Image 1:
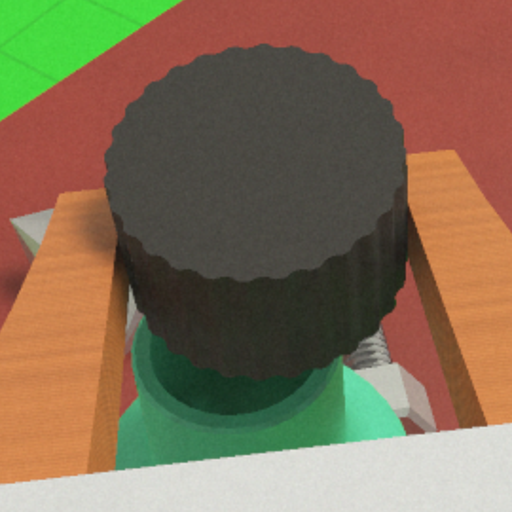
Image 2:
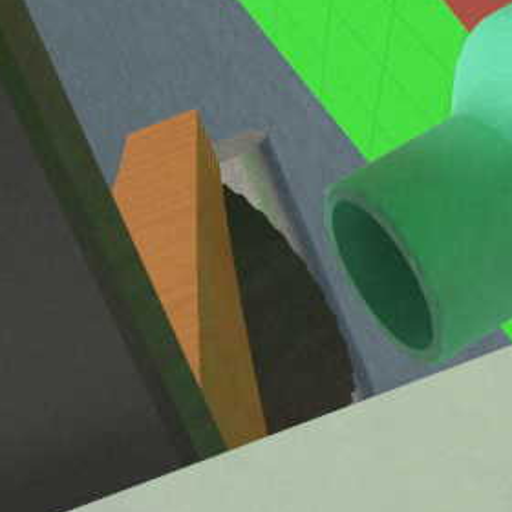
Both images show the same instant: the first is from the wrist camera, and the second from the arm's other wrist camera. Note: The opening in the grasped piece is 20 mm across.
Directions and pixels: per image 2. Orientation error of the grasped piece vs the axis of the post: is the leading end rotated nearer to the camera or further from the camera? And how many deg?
5° further

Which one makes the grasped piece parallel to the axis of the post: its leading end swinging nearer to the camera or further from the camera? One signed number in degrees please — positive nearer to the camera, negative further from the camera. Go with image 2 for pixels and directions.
5

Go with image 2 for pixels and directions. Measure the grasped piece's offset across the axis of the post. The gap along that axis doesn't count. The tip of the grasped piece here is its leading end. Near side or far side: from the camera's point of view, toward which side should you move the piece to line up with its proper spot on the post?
Far side

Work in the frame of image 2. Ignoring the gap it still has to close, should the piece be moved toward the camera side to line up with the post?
No

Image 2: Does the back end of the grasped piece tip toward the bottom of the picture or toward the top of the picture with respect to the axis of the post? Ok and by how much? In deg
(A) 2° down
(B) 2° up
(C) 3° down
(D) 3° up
C
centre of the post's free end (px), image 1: (235, 342)
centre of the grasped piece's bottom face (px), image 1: (268, 257)
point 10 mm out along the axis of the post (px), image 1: (225, 269)
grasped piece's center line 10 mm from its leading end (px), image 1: (258, 185)
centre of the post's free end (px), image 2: (380, 275)
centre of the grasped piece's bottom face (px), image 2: (266, 297)
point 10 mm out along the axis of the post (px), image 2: (289, 330)
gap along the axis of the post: 11 mm
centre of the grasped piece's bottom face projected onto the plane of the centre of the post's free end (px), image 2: (365, 239)
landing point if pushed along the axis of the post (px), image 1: (276, 334)

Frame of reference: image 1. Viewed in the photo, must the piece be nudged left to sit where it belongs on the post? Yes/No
Yes

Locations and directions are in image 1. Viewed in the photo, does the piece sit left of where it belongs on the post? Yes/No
No
